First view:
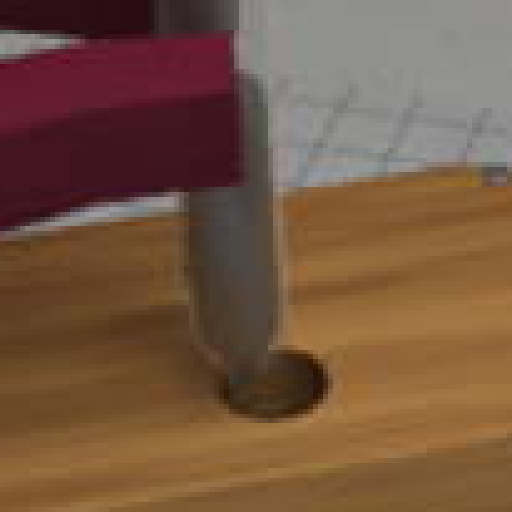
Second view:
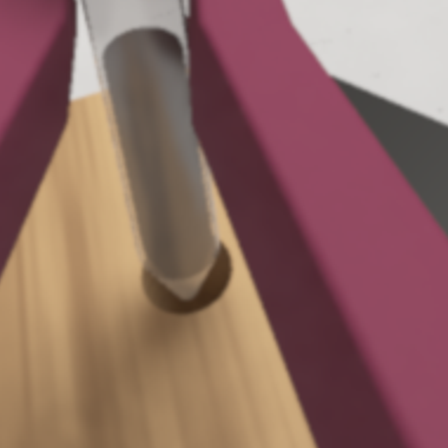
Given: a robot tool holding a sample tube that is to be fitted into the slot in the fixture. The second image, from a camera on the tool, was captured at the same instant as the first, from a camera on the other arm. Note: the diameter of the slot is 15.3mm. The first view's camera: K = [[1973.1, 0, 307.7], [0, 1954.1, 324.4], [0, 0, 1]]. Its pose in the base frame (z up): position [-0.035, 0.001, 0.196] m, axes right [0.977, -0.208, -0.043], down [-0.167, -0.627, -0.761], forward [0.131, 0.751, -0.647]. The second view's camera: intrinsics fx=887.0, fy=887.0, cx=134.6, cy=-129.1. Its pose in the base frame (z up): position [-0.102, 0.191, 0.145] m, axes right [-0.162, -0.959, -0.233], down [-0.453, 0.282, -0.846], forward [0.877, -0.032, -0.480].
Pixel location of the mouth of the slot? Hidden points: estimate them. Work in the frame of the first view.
(272,383)

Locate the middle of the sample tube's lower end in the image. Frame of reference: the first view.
(244,383)

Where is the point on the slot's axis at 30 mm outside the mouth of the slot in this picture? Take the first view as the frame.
(259,206)

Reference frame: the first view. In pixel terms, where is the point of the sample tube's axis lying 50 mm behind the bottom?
(219,93)

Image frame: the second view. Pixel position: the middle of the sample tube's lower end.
(186,290)

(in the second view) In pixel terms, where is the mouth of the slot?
(186,270)

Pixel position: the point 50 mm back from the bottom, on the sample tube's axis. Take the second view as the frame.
(142,50)

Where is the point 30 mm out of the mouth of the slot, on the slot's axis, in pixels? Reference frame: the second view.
(144,141)

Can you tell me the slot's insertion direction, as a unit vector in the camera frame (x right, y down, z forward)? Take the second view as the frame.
[0.23, 0.85, 0.48]

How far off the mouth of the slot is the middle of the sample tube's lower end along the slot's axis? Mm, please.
0.3 mm

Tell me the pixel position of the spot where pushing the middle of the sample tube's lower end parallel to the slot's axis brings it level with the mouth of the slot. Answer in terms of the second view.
(187,291)

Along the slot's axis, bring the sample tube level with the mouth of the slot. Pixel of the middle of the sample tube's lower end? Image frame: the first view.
(245,384)

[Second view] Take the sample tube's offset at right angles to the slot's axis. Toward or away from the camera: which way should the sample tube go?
Away from the camera

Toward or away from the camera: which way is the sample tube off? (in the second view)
Toward the camera

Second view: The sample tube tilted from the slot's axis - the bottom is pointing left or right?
left

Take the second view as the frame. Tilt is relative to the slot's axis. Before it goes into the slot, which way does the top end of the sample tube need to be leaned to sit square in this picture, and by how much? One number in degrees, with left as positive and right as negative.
5°
